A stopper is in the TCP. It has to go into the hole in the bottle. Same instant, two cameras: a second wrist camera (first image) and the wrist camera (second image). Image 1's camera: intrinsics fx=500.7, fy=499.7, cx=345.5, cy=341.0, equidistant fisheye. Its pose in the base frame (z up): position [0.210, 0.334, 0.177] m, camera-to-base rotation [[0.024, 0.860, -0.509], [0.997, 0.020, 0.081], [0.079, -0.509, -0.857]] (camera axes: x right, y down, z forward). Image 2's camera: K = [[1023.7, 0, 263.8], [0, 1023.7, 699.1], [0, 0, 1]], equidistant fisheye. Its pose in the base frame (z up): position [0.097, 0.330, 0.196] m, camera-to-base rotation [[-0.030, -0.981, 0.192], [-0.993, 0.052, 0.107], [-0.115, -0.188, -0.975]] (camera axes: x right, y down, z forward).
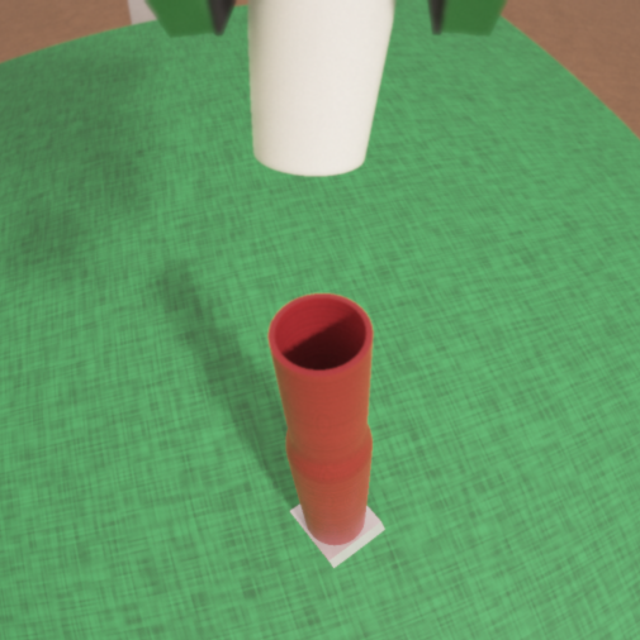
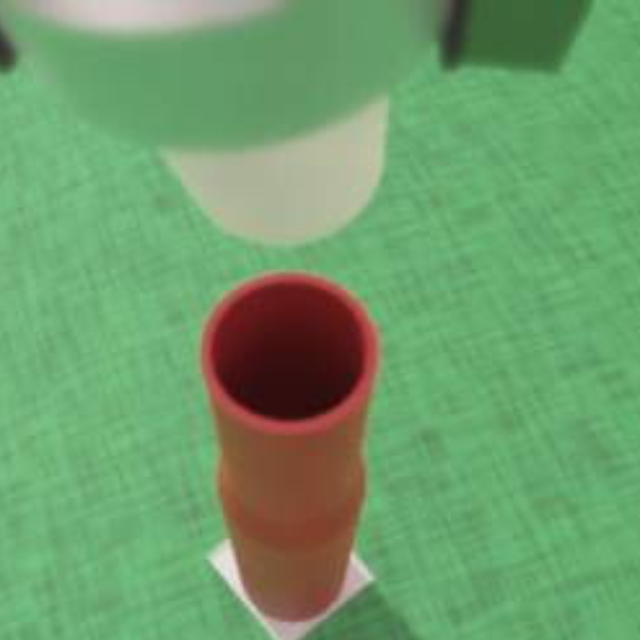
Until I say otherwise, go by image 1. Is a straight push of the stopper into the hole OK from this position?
Not yet. Swing the stopper's back end 7° left and 8° closer to the camera, pivoting on its tip. Move the stopper 0.9 mm closer to the camera. Then push it straight in.

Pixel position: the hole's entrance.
(320, 332)

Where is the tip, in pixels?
(309, 151)

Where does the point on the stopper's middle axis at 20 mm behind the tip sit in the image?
(320, 13)

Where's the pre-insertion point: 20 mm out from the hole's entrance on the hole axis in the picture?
(315, 258)

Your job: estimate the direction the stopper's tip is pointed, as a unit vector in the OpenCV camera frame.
[-0.10, 0.71, 0.70]

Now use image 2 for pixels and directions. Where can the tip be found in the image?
(283, 157)

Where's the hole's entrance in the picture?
(289, 349)

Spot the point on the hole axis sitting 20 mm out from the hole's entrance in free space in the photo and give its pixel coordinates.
(287, 267)

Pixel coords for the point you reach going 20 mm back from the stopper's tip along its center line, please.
(246, 22)

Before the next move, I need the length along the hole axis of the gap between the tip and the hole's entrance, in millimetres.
40.5 mm

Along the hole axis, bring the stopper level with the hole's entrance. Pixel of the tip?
(288, 356)

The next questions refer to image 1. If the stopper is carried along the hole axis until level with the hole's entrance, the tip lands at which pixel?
(321, 328)

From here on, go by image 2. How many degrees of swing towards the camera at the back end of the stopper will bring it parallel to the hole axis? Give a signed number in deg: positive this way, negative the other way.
-8

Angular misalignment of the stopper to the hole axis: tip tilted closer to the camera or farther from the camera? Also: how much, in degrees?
Farther, 8°
